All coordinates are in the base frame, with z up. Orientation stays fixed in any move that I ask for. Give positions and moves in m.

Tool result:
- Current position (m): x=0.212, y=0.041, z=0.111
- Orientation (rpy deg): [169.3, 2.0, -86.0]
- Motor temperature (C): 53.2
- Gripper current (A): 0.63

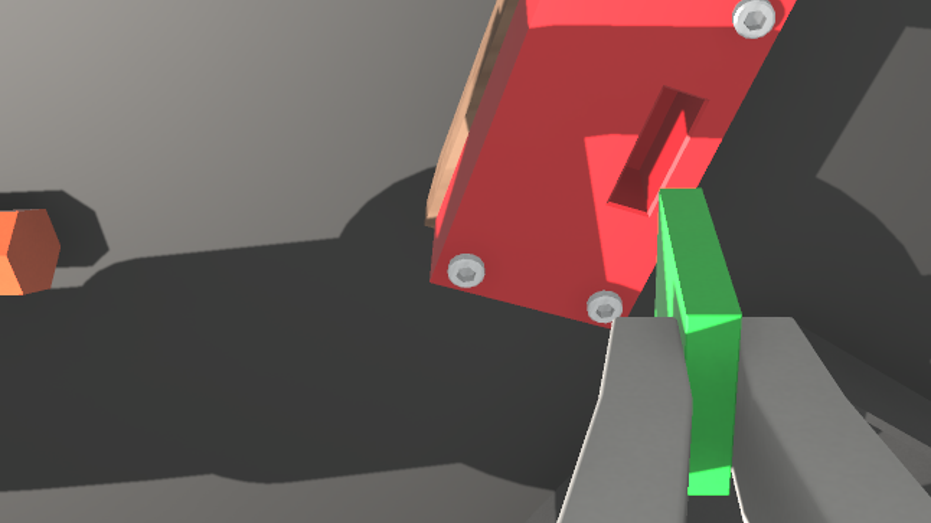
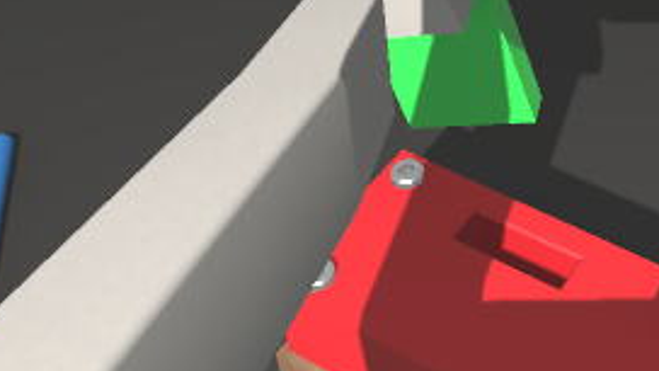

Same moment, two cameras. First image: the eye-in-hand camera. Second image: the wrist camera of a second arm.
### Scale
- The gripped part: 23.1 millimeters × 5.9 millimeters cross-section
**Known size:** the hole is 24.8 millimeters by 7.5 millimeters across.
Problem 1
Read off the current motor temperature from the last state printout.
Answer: 53.2 C

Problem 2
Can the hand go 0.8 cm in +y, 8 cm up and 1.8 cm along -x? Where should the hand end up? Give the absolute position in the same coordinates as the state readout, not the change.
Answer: x=0.194, y=0.049, z=0.191
